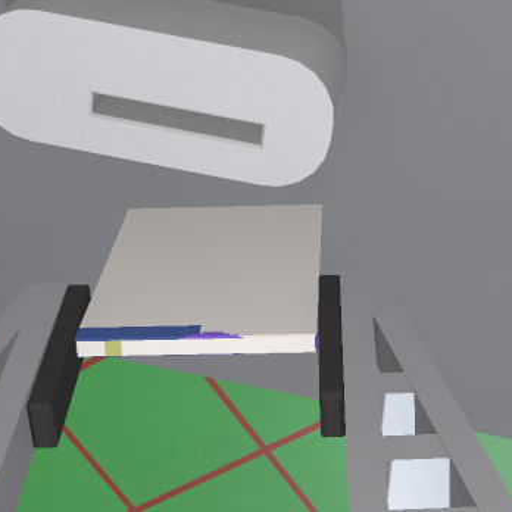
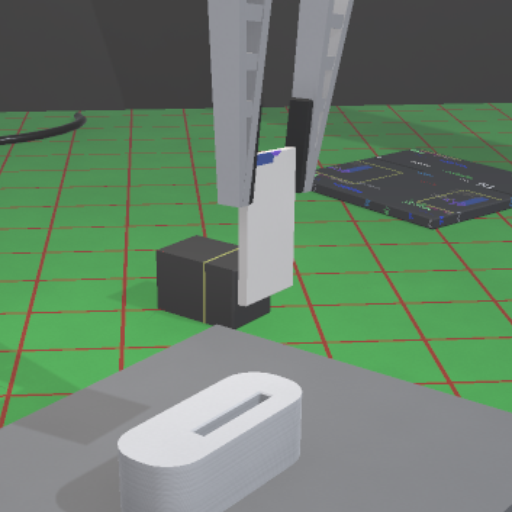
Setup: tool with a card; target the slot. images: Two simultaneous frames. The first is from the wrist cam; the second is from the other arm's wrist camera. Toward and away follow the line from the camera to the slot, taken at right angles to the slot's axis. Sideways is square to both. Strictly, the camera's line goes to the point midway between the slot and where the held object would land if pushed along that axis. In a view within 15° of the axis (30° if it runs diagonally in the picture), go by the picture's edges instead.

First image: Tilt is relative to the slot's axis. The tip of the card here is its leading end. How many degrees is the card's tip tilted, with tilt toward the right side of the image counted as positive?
-4°

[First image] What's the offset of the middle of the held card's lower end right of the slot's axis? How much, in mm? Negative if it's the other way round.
11.9

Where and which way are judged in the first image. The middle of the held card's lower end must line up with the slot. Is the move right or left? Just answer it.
Left

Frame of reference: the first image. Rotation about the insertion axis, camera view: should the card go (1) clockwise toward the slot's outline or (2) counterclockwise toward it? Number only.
1

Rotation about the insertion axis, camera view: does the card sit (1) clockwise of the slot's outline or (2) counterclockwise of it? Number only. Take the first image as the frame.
2

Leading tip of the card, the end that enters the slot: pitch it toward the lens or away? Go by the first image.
Toward the lens

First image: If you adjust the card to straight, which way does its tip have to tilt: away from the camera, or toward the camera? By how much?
Toward the camera, 7 degrees
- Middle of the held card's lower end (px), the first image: (226, 213)
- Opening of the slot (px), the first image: (175, 119)
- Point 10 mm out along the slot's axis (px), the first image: (157, 149)
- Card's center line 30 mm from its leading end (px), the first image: (198, 336)
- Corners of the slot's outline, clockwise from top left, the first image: (91, 93), (262, 126), (259, 146), (90, 113)
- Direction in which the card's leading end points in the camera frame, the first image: [0.01, -0.33, 0.94]
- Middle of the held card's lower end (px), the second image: (266, 295)
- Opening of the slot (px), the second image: (233, 412)
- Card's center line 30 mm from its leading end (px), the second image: (268, 160)
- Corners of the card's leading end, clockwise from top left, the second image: (238, 305), (284, 285), (292, 286), (246, 306)
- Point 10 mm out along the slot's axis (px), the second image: (233, 372)
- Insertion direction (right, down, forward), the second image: [0.01, 0.90, 0.44]
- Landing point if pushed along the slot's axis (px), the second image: (264, 392)
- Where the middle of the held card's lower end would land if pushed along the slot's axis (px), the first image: (263, 133)
